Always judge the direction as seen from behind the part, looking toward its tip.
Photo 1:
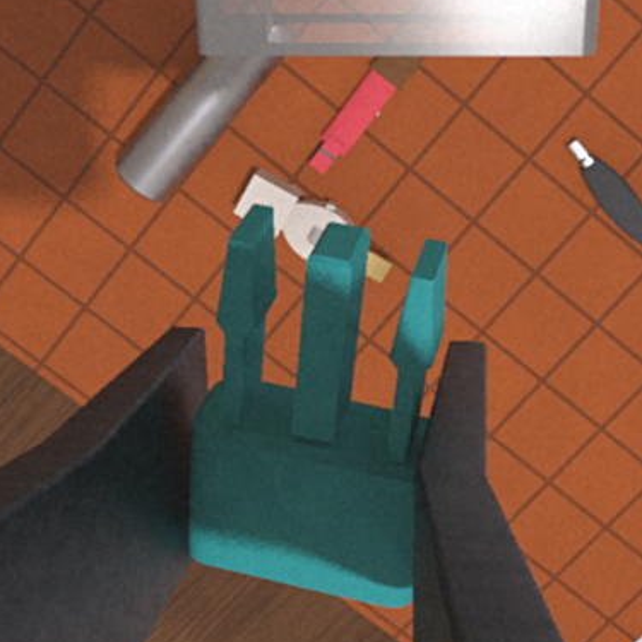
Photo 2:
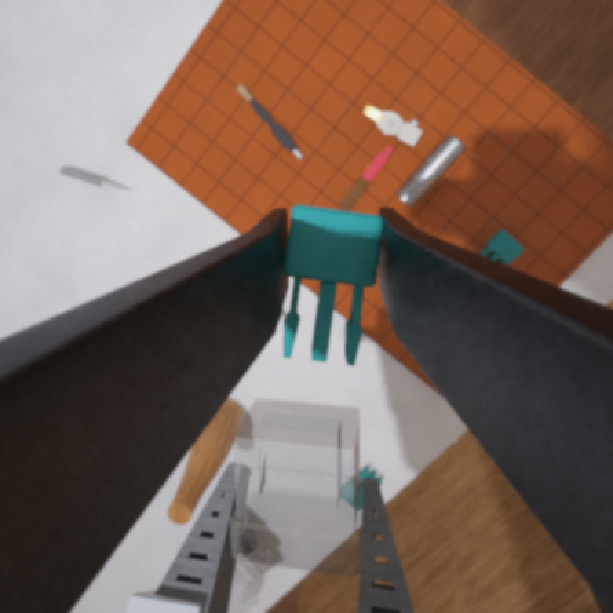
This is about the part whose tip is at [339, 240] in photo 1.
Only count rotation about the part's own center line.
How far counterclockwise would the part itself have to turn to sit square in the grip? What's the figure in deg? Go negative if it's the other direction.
-4
